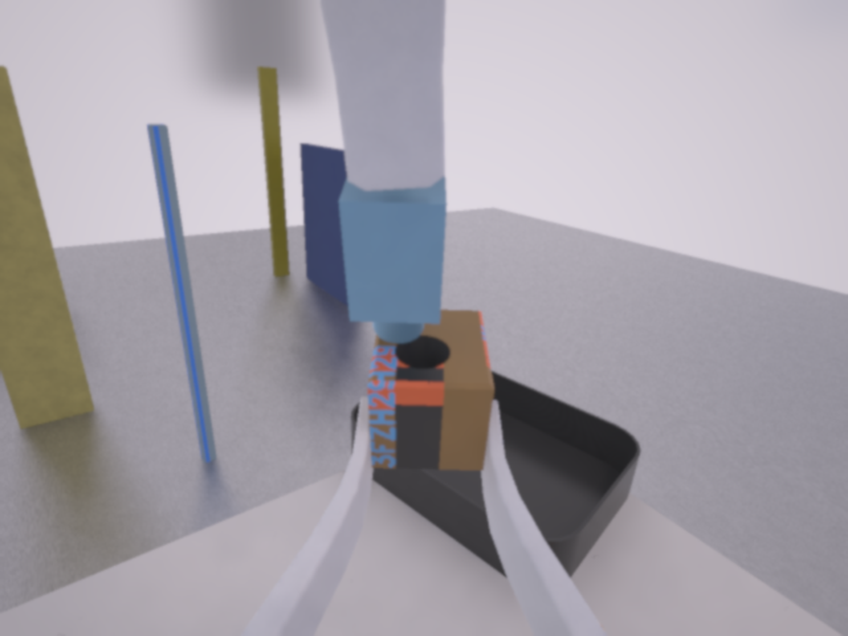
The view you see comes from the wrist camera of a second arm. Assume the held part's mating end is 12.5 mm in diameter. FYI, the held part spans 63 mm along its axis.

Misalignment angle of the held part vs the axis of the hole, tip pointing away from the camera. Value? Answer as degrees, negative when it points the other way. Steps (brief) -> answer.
Tip at [398, 327]
30 mm back along its center line: [397, 217]
If it were straight, that would be at [398, 211]
The difference has a component of 5.0 px toward the camera
At about 1.74 px/mm, that's 5.0 / 1.74 = 2.9 mm
Its rear end leans asin(2.9 / 30) = 6° that way, so its tip points away from the camera
Answer: +6
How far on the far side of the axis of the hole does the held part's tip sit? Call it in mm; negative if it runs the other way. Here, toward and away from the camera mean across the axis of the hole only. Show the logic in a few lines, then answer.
Tip at [398, 327], hole at [422, 351]
Gap along the axis ≈ 1.4 mm
Pushed straight in, it lands at [398, 331]
Its miss has a component of 19.2 px away from the camera
Scale that way ≈ 2.42 px/mm
Offset = 19.2 / 2.42 = 7.9 mm
Answer: +7.9
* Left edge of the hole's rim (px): [394, 351]
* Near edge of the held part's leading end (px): [398, 343]
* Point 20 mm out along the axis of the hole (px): [424, 276]
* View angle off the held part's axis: 50 degrees
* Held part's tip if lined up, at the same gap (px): [422, 346]
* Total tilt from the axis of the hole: 6 degrees
